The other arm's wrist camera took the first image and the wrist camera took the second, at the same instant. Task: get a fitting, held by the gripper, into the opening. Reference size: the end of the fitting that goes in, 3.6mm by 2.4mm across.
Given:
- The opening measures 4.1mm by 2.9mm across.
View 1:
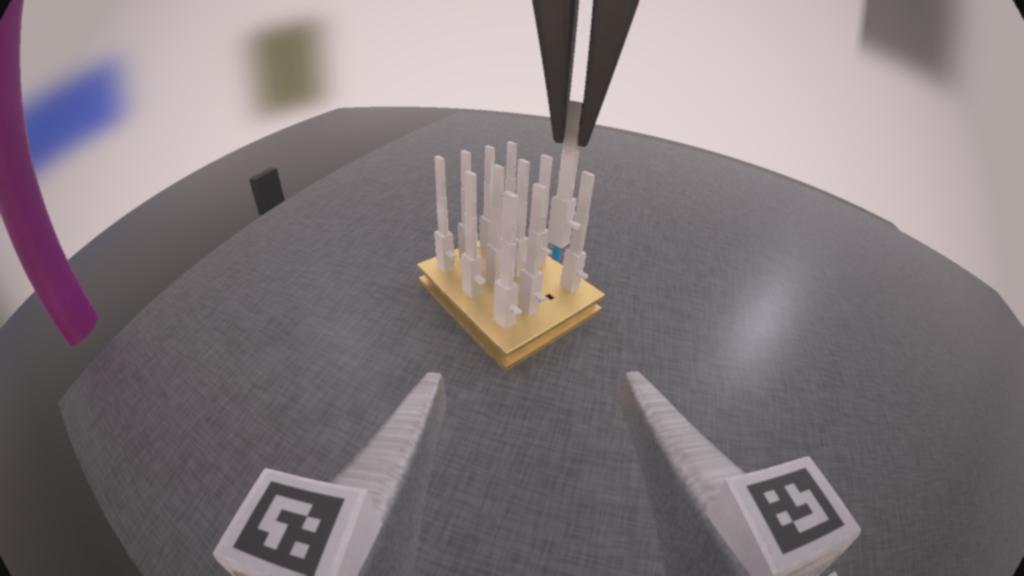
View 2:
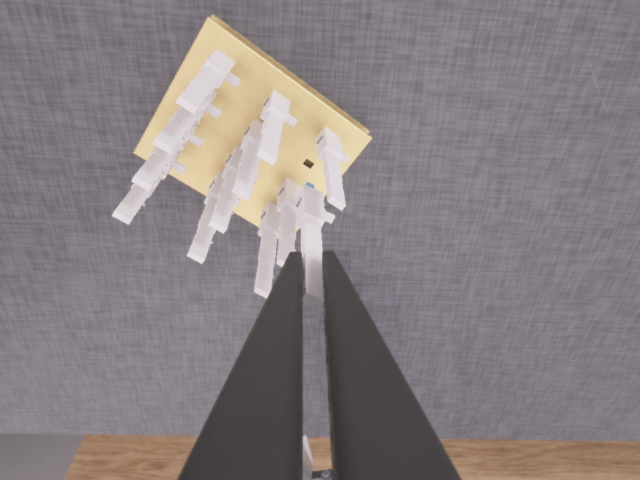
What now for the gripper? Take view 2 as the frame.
Roll the fitting 10 degrees clockwise, as seen from its rear end. Then guide it straight in.
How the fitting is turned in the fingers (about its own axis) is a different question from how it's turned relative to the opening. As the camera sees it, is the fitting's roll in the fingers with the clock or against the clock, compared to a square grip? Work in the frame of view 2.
with the clock
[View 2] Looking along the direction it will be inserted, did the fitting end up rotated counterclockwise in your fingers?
No
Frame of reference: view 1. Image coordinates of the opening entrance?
(549, 296)
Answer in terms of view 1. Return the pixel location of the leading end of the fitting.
(555, 259)
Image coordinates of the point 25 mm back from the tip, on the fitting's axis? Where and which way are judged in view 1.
(562, 213)
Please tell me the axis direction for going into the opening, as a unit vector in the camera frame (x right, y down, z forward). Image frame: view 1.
[-0.05, 0.78, 0.63]
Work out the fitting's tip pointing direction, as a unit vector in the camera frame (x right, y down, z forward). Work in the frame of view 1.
[-0.05, 0.77, 0.63]
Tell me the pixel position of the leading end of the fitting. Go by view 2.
(309, 185)
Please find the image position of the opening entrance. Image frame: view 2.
(308, 163)
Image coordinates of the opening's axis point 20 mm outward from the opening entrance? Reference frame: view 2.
(308, 181)
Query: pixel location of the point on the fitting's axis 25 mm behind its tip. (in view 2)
(310, 213)
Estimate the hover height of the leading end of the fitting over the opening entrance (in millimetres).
23.5
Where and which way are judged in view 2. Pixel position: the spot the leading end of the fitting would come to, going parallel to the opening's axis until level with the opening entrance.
(309, 164)
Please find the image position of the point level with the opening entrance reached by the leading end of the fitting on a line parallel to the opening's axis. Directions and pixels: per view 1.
(550, 297)
